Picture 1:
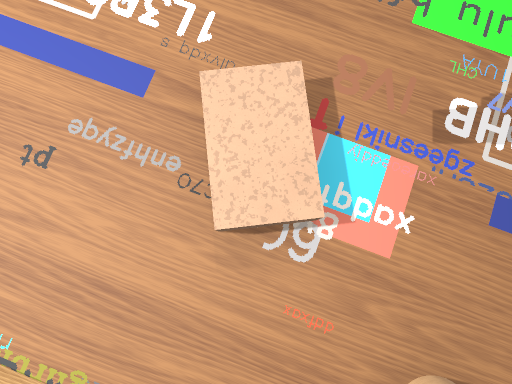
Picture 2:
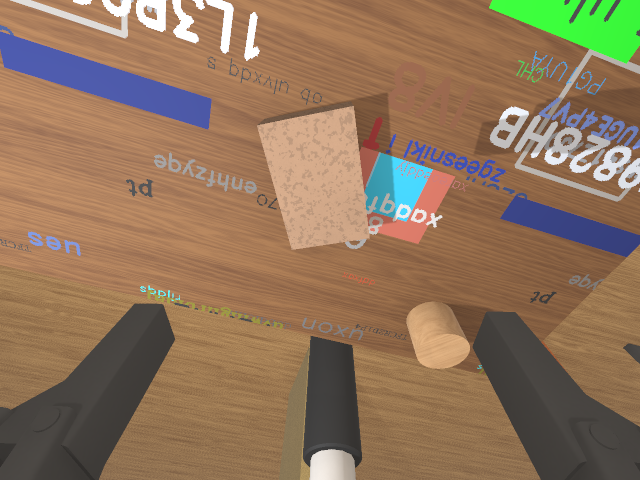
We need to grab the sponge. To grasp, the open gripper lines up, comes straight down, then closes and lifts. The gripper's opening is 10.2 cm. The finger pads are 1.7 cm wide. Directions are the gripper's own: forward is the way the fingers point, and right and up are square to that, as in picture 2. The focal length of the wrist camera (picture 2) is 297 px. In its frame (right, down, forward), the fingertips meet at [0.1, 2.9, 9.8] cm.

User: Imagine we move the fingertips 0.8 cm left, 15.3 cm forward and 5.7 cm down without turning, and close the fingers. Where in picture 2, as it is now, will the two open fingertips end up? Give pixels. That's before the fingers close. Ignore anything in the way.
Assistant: [256, 238] and [373, 241]

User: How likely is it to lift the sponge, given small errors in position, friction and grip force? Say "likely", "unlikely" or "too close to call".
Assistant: too close to call

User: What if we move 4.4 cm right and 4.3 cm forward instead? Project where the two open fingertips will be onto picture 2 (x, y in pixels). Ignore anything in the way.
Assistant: [309, 254] and [536, 259]

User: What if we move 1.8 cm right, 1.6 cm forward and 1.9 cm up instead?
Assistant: [229, 250] and [527, 256]

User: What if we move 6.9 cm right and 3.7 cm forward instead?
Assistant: [365, 262] and [601, 267]
